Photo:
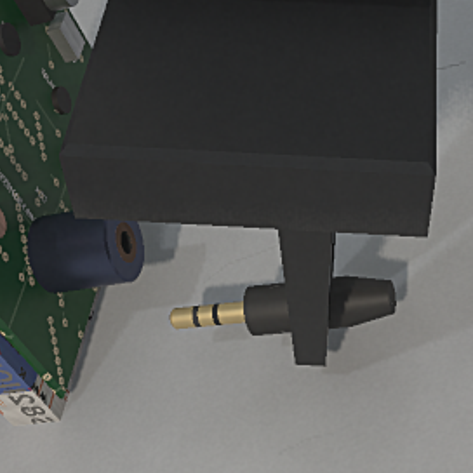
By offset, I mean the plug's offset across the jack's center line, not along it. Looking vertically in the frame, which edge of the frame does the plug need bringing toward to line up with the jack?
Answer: The top edge
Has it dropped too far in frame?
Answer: Yes
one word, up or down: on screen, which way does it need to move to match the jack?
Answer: up
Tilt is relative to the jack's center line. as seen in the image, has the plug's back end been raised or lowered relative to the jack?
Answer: it's been lowered.
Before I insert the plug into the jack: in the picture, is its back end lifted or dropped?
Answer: Dropped
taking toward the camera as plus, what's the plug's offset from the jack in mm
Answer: +2.8 mm
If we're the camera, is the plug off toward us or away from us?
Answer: toward us
